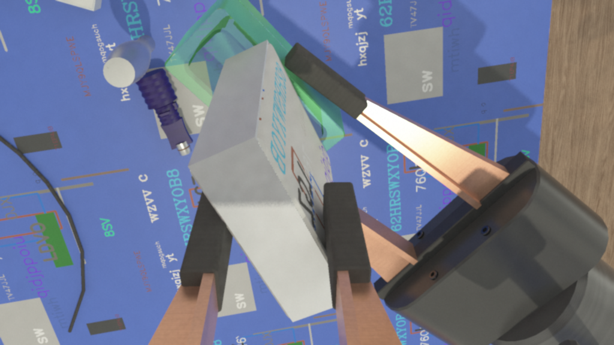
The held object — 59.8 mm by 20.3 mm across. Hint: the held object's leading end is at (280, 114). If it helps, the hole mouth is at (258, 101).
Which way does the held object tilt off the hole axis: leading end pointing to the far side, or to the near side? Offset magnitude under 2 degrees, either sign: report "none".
none
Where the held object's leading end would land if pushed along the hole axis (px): (280, 113)
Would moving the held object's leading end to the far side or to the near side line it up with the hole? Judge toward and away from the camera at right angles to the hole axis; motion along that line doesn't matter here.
Near side
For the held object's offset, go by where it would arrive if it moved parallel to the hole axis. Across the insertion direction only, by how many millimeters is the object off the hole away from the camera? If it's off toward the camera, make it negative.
+4.0 mm
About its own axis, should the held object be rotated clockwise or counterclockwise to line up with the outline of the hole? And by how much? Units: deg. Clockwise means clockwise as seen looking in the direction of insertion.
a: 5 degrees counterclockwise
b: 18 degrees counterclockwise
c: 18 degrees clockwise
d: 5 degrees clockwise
b
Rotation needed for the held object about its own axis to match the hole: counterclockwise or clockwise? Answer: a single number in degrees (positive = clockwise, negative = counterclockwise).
-18
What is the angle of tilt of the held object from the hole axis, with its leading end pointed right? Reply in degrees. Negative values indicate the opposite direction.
-1
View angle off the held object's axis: 23 degrees
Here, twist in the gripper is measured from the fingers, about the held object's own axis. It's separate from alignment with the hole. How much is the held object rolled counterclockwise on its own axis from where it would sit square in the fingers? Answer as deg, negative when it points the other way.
25
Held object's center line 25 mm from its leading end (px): (279, 141)
